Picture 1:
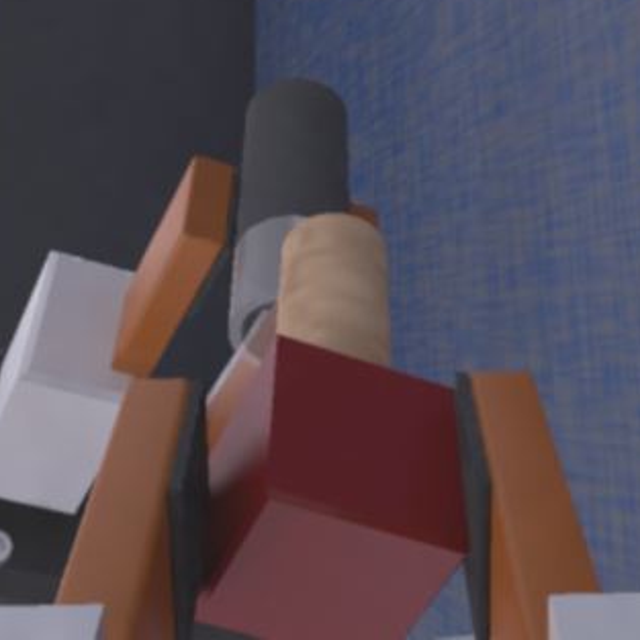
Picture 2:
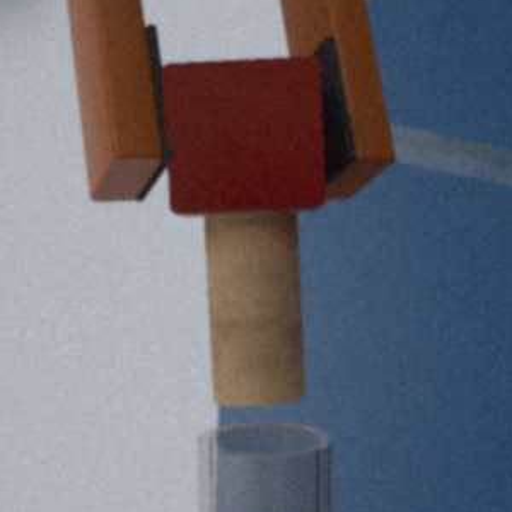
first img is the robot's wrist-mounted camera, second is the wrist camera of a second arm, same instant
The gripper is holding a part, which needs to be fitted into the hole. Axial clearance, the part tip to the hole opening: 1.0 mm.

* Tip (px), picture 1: x=334, y=253
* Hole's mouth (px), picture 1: x=290, y=333
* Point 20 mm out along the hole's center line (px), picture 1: x=285, y=506
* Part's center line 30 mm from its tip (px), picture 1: x=329, y=518
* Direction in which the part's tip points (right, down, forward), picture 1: [0.01, -0.51, 0.86]
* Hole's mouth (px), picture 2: x=264, y=438
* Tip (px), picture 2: x=259, y=398
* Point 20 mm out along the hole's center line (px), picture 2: x=264, y=233
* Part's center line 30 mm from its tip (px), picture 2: x=245, y=125
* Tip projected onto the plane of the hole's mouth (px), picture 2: x=259, y=406
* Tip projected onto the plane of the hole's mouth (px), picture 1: x=334, y=246

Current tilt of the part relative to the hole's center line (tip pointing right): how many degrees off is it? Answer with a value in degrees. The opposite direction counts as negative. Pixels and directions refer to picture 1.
1.3

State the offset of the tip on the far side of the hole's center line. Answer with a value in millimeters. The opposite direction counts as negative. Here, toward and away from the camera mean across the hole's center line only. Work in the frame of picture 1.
-12.9

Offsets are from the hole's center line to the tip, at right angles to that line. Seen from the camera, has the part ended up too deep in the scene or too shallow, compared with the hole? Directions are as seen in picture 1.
Too shallow

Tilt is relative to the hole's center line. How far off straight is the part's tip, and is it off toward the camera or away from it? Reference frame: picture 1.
4.2°, away from the camera

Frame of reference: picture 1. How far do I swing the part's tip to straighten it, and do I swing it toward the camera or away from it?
4.2°, toward the camera
